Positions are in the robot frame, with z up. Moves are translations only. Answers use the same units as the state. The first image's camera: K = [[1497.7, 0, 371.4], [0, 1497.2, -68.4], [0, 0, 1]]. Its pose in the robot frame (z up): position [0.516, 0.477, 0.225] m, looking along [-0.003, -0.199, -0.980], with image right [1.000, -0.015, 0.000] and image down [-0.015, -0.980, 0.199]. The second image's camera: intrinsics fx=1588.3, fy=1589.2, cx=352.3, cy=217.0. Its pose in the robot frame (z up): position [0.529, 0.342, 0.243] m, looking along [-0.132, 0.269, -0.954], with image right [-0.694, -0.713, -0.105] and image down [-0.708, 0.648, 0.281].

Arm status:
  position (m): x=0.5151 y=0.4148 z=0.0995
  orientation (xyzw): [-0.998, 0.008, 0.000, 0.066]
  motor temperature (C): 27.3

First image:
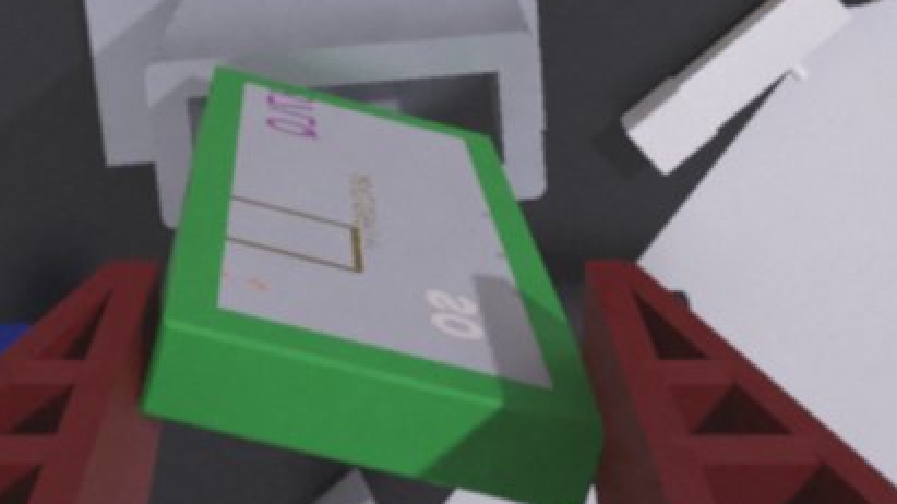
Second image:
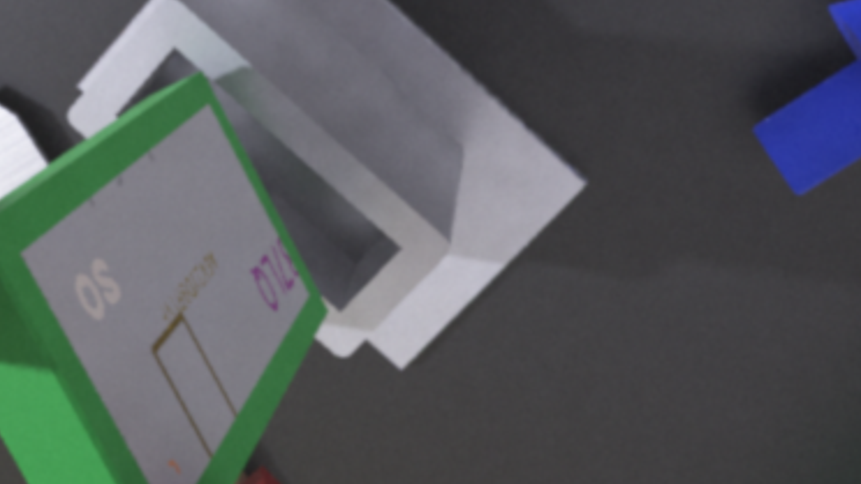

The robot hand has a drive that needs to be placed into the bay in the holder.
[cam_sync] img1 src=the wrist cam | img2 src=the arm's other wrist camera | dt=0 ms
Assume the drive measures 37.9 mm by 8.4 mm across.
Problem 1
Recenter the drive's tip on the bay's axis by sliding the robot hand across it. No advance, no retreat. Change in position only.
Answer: x=0.0001 y=-0.0022 z=0.0000

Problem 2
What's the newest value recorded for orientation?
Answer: [-0.998, 0.008, 0.000, 0.066]
